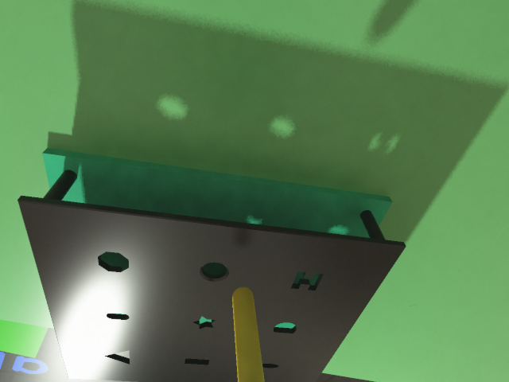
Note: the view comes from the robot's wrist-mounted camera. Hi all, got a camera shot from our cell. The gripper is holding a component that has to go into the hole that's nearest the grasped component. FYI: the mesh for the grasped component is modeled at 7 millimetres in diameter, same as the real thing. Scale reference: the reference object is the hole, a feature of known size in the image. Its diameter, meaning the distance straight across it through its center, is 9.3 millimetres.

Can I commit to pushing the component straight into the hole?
Not yet. Tilt the component's tail end 4° to the left, pivoting on its tip. Shift the component 9.9 mm to the left and 4.4 mm away from the viewer. Then guide it straight in.
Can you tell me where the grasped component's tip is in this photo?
(242, 289)
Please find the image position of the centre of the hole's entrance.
(214, 272)
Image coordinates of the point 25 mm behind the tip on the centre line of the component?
(249, 365)
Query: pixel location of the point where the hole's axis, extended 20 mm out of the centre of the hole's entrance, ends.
(210, 322)
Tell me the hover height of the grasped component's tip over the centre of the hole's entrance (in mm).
10.5 mm
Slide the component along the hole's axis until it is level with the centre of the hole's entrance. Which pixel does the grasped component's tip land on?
(241, 264)
